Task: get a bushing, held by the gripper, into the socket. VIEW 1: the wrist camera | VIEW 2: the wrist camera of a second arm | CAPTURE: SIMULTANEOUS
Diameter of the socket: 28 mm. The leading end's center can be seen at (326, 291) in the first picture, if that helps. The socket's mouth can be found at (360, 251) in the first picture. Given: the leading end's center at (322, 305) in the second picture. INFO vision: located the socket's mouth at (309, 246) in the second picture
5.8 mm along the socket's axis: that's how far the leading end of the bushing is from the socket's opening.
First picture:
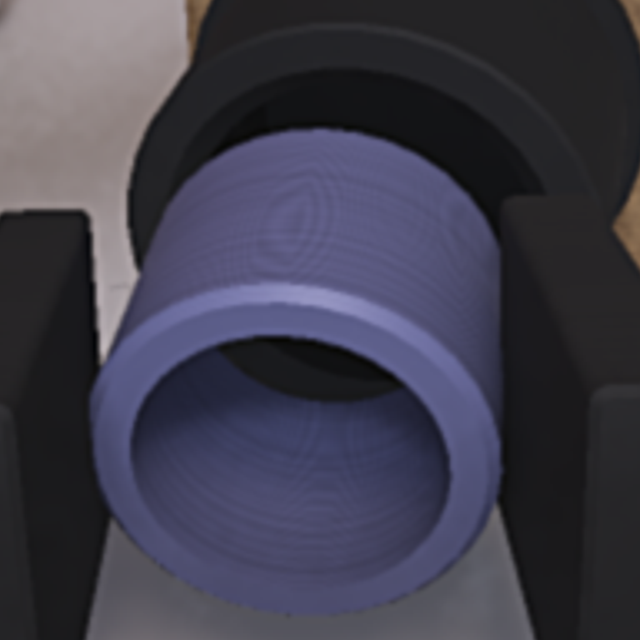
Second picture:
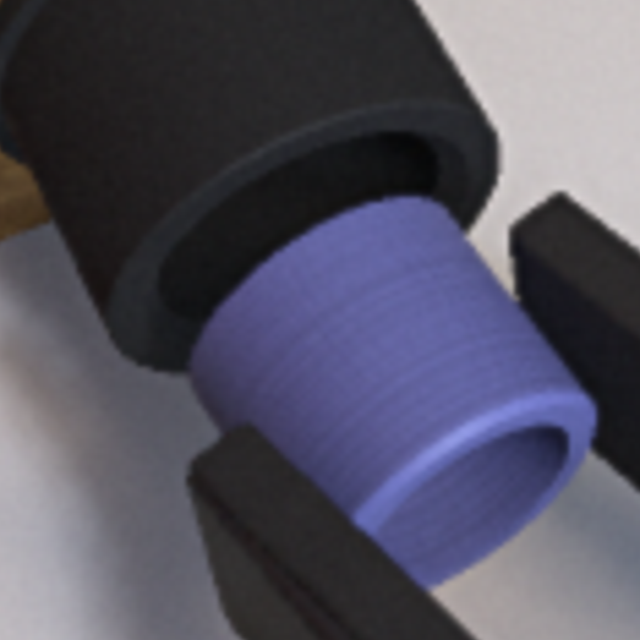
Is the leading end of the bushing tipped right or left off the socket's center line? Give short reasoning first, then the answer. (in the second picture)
Leading end at (322, 305)
20 mm back along its center line: (449, 484)
If it were straight, that would be at (426, 497)
The difference has a component of 26.4 px right
At about 11.92 px/mm, that's 26.4 / 11.92 = 2.2 mm
Its tail end leans asin(2.2 / 20) = 6° that way, so its leading end points left
Answer: Left
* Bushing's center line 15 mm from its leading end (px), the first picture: (302, 403)
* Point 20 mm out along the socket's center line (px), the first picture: (302, 398)
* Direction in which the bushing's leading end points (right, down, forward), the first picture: [0.11, -0.47, 0.87]
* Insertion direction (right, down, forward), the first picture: [0.22, -0.48, 0.85]
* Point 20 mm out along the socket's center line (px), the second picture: (411, 432)
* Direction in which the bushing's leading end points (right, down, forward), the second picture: [-0.50, -0.66, 0.56]
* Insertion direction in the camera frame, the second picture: [-0.40, -0.71, 0.58]
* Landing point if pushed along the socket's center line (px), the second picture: (294, 253)
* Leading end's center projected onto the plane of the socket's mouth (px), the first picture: (342, 252)
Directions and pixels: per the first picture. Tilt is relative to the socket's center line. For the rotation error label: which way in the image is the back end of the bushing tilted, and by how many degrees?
Right, 6°
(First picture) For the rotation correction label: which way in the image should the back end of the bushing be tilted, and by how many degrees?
Left, 6°
